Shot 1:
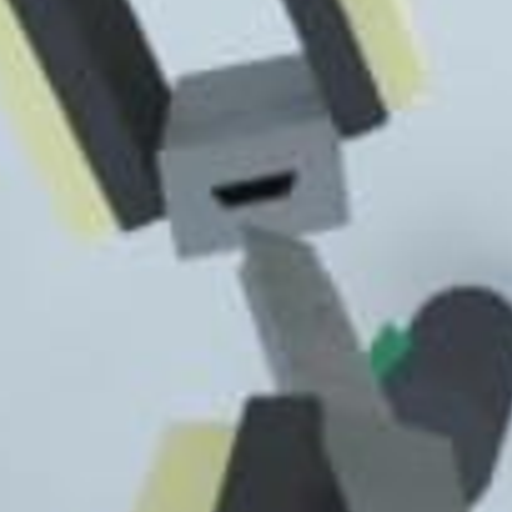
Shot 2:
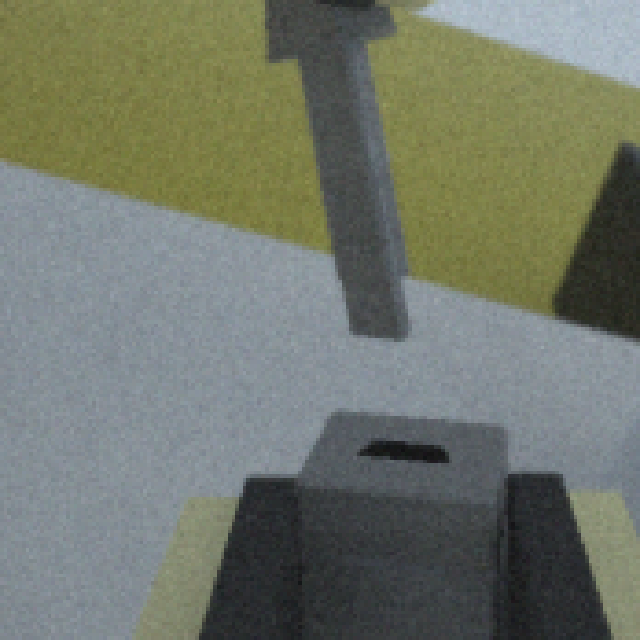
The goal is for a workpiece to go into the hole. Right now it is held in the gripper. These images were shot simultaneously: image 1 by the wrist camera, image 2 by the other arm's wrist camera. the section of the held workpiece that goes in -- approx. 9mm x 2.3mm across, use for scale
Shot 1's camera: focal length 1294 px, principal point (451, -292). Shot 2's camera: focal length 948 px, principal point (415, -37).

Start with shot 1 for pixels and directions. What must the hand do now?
Swing the workpiece's tail end 14° left and 8° closer to the camera, pivoting on its leading end. Twist it 39° counterclockwise, as seen from its tail end. Shift the workpiece 1.9 mm left and 0.6 mm farther from the camera. Then guide it straight in.

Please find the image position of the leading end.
(271, 240)

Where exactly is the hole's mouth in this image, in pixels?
(255, 191)

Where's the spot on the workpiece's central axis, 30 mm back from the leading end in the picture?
(357, 460)

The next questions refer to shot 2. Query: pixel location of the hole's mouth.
(406, 451)

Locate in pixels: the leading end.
(383, 335)

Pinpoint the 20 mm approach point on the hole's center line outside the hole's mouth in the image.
(401, 264)

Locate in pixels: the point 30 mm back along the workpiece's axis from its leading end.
(329, 46)

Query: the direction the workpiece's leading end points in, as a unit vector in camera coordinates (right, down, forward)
[0.20, 0.97, -0.13]

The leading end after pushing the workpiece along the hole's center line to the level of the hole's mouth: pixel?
(387, 450)

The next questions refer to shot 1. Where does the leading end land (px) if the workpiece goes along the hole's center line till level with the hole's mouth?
(272, 185)

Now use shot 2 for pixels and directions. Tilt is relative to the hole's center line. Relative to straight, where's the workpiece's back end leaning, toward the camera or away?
It's leaning away from the camera.

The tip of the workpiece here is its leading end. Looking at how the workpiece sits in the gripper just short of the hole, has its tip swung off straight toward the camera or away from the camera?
Its tip has swung 13° toward the camera.
